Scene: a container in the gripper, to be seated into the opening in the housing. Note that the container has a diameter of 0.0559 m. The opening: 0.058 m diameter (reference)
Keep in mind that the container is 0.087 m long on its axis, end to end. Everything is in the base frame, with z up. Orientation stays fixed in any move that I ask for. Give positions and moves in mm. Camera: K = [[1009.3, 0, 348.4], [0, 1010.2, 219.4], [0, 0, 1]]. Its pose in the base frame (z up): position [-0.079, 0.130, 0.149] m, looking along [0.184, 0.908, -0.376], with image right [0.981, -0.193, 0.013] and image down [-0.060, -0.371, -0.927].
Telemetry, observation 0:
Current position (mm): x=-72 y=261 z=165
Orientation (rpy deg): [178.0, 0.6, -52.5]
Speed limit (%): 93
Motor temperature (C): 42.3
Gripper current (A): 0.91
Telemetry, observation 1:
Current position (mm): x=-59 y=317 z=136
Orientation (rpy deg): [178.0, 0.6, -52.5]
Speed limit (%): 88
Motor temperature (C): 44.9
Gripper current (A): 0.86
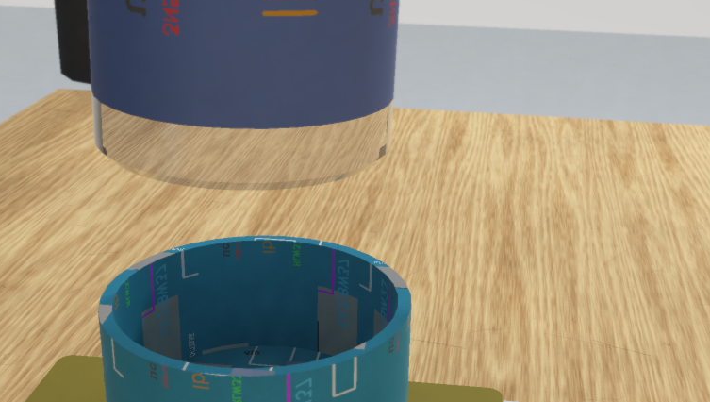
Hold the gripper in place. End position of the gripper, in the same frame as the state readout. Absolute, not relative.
x=-59 y=317 z=136
